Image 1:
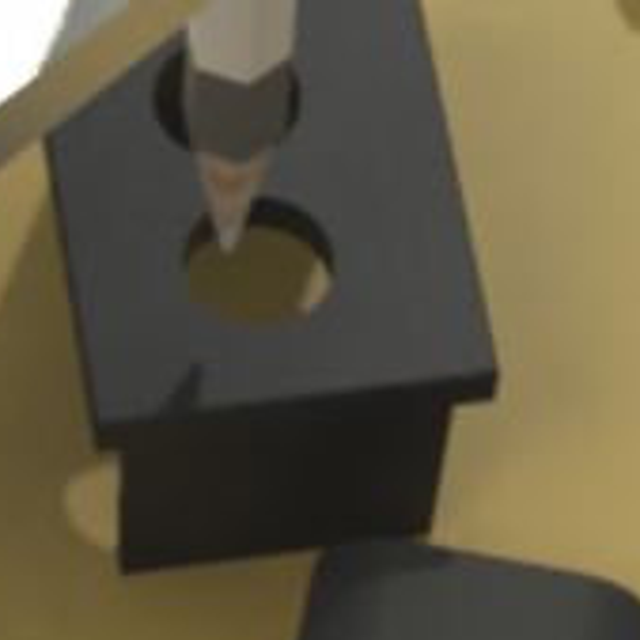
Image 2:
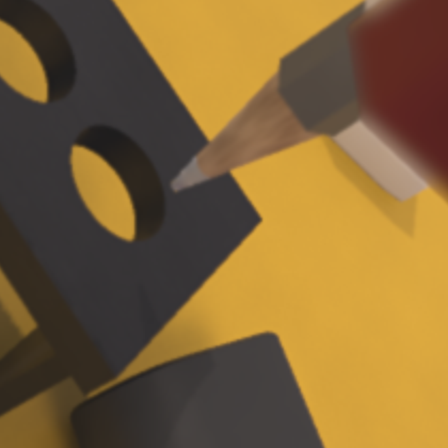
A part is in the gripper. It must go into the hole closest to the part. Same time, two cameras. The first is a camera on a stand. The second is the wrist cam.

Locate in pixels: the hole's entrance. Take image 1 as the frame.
(258, 261)
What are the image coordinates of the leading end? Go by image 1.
(227, 247)
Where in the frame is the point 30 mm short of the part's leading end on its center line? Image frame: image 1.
(237, 63)
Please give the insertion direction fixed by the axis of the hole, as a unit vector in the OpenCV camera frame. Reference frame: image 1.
[0.03, 0.36, 0.93]
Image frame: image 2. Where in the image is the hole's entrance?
(119, 181)
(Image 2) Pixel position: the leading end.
(174, 186)
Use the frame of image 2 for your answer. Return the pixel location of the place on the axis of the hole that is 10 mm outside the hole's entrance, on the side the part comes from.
(176, 144)
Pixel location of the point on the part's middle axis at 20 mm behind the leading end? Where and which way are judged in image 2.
(299, 102)
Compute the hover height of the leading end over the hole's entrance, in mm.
9 mm
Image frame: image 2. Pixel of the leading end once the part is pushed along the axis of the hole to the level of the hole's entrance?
(120, 221)
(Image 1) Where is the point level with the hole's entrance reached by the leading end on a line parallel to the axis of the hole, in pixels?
(223, 297)
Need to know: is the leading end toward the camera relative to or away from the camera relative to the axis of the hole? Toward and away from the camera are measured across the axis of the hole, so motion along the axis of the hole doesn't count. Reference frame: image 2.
toward
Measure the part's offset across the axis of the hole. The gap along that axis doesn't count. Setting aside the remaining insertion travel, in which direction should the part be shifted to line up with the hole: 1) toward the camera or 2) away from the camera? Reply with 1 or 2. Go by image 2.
2
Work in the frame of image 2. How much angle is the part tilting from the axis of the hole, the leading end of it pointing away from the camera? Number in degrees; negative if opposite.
1
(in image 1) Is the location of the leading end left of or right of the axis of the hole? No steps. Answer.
left
